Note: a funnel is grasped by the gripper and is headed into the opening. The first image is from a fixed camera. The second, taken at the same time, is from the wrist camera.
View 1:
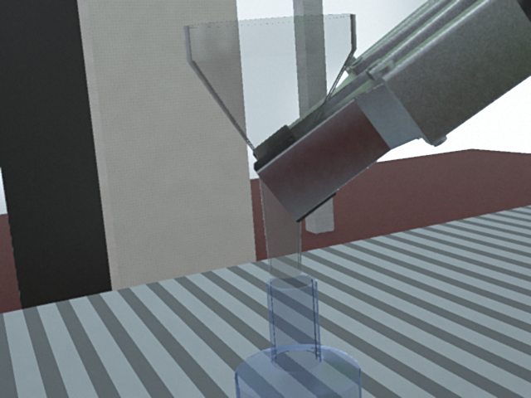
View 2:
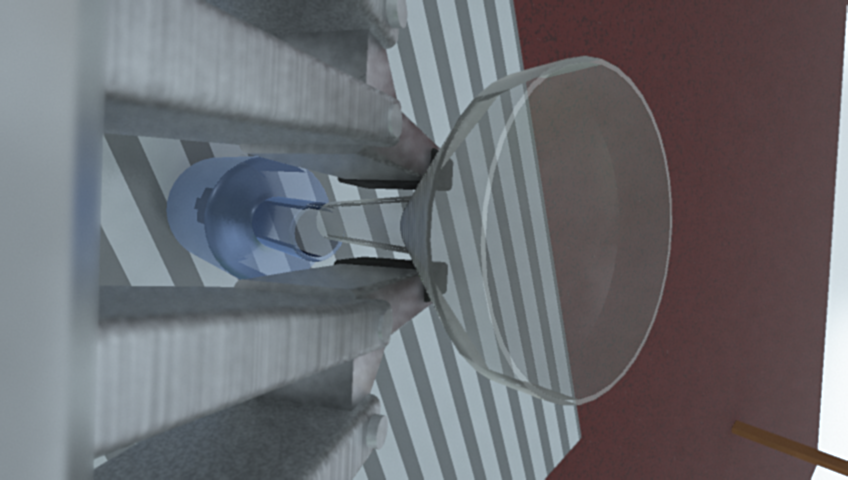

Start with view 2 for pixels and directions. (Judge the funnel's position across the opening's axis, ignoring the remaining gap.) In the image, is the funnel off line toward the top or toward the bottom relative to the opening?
Toward the top

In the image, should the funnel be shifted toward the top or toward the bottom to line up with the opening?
Toward the bottom

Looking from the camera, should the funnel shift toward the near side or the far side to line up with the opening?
Near side

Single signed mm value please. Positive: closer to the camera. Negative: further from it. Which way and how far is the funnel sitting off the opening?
-1.4

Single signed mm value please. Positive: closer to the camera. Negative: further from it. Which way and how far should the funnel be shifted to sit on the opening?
1.4

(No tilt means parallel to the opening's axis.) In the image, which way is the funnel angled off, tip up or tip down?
Tip down

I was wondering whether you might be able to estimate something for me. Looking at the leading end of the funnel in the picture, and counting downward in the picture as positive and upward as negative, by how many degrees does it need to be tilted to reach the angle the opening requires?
-4°
